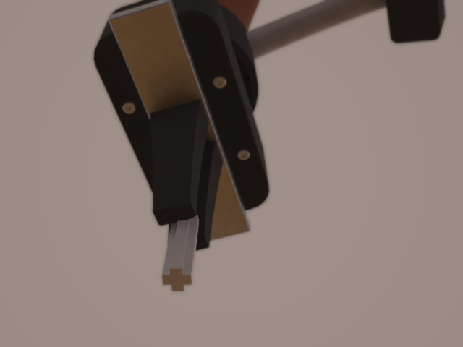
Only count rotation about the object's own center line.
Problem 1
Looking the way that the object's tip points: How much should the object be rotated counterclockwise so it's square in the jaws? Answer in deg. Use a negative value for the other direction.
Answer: -15

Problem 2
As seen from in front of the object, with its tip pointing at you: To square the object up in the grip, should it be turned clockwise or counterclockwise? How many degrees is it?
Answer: Counterclockwise, 15 degrees

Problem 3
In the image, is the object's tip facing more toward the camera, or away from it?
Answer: Toward

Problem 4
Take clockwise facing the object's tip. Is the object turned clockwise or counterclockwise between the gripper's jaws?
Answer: Clockwise
